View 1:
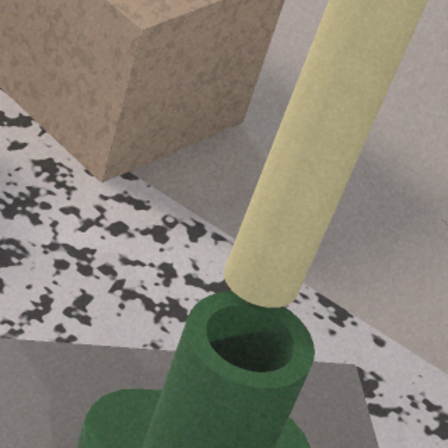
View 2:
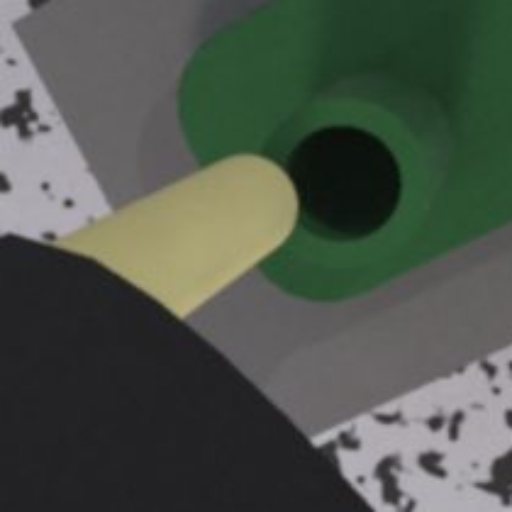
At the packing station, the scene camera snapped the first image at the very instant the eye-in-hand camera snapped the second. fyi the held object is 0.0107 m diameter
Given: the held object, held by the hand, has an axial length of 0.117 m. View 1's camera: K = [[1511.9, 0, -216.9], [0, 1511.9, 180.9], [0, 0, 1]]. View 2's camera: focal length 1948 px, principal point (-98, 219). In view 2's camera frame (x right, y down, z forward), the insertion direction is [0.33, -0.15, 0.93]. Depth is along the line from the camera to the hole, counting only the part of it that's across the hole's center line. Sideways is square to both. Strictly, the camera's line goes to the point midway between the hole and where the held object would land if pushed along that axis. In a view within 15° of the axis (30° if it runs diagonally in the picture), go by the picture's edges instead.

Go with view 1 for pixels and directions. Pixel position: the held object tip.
(261, 280)

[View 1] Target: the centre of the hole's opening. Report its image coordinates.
(250, 338)

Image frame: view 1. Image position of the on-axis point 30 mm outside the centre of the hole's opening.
(311, 183)

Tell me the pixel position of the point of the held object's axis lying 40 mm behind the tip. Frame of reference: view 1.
(353, 59)

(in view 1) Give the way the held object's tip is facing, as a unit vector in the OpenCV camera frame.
[-0.08, 0.75, 0.66]

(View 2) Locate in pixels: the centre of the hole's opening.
(341, 183)

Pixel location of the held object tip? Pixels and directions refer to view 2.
(246, 205)

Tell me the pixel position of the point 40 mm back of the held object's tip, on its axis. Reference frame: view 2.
(149, 264)

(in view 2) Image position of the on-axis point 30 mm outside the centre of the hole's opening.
(302, 226)

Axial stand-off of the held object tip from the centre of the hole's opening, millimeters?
2.0 mm

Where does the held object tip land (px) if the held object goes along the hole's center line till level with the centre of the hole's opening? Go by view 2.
(249, 202)

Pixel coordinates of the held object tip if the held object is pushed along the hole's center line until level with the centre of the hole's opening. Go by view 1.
(257, 290)

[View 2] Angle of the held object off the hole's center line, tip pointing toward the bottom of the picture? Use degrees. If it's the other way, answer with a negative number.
+1

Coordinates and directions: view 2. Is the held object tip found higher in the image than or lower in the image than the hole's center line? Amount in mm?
Lower, 2.5 mm

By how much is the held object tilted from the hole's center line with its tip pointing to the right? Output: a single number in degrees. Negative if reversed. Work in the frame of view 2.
+3

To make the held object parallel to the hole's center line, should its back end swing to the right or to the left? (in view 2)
Right

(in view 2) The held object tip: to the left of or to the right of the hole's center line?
Left

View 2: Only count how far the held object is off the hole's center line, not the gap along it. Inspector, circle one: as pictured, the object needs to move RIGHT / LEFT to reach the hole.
Right

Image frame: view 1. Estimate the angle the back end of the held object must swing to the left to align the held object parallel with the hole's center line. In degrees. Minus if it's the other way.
+1
